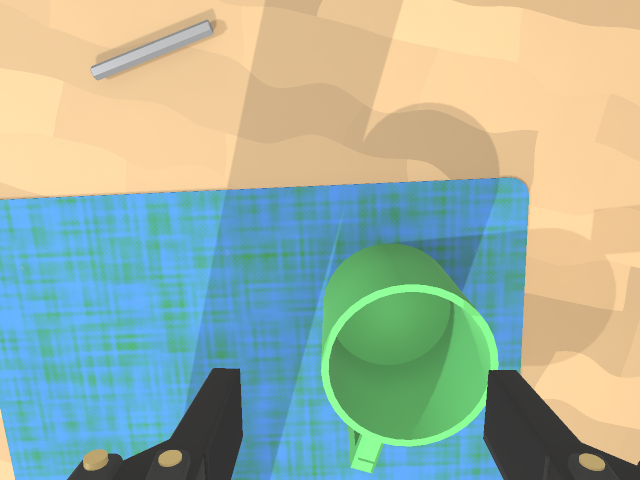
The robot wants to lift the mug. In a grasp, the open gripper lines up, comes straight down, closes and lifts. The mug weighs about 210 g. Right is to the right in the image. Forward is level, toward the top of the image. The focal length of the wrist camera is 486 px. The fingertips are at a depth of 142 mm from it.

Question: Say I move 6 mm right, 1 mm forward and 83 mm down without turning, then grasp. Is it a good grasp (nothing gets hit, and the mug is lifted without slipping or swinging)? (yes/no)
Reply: no

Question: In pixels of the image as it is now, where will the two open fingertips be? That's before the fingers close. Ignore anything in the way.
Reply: (285, 302) and (441, 303)

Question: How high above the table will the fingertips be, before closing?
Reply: 75 mm
